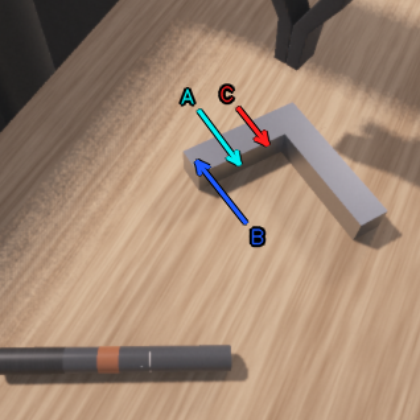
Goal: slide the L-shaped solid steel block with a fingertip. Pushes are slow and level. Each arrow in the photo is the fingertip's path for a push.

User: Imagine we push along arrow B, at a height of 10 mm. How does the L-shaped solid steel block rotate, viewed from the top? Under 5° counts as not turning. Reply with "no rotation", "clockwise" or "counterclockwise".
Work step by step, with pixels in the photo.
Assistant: The push goes from [245, 222] to [197, 162].
In the photo, it goes mostly up.
The center of mass is at [286, 161].
The push's line passes left of the center of mass.
Pushing up, left of the center of mass, turns it clockwise.
Answer: clockwise
